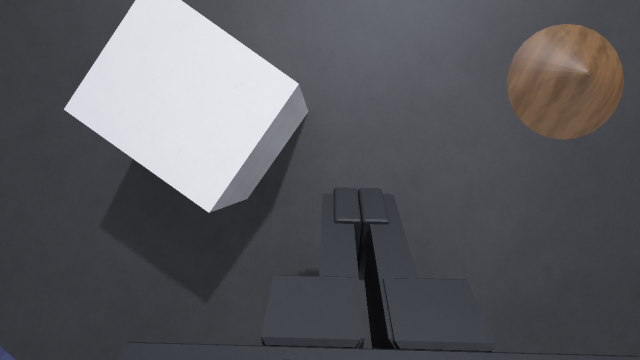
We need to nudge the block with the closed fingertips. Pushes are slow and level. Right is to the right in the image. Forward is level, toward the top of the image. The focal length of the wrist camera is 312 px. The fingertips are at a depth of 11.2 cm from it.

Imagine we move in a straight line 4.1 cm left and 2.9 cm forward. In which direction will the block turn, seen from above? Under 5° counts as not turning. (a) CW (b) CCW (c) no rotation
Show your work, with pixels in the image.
The push goes from (355, 217) to (241, 137).
In the image, it goes mostly left.
The center of mass is at (208, 110). Projected to the push's height, it's at (197, 105).
The push's line passes through the center of mass.
Pushing left, through the center of mass, slides it with almost no turn.
Answer: c
